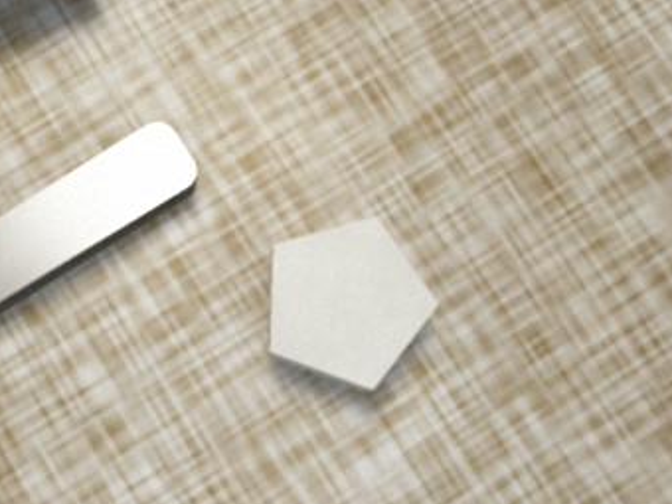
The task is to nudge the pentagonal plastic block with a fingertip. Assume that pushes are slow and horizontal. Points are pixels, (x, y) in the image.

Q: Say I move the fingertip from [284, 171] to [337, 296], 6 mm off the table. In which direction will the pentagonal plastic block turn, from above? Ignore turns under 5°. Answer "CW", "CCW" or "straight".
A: straight
